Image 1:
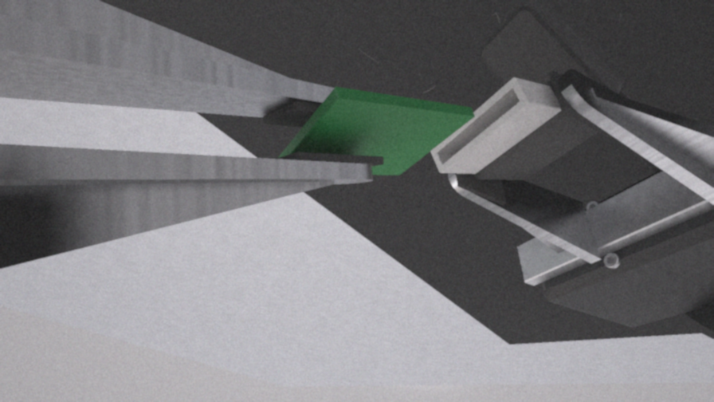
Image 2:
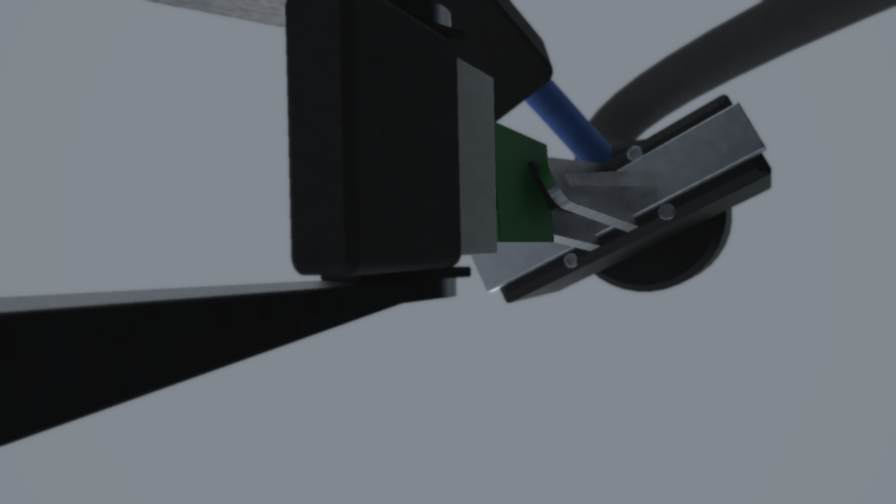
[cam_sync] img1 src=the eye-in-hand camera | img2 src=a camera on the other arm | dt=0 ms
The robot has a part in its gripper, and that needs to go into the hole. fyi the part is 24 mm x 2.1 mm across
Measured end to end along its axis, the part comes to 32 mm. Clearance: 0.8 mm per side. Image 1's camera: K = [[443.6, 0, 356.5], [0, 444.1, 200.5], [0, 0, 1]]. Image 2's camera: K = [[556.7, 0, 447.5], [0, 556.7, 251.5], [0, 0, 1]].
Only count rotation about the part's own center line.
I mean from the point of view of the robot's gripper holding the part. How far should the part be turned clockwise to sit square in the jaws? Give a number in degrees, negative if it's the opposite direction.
22
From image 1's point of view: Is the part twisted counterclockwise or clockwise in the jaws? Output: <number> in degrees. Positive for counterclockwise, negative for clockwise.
22
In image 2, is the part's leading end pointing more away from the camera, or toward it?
toward
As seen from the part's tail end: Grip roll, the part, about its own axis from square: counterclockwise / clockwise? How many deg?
counterclockwise, 22°
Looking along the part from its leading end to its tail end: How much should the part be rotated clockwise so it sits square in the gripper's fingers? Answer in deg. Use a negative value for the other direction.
-22
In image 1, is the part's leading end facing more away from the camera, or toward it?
away
